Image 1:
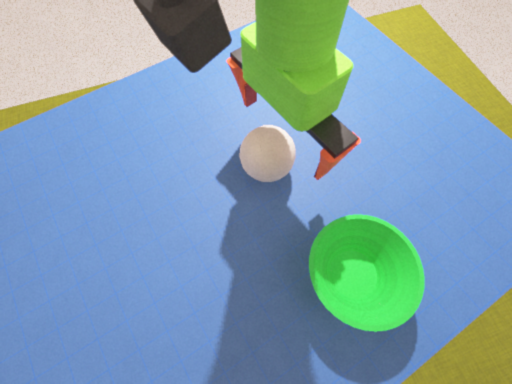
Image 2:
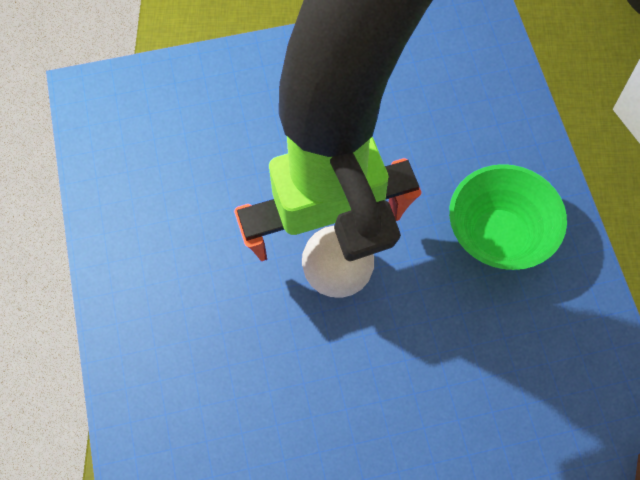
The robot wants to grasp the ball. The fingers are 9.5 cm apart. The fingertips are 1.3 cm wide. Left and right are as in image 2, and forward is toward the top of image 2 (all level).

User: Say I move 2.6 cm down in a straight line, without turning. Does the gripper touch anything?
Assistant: No.
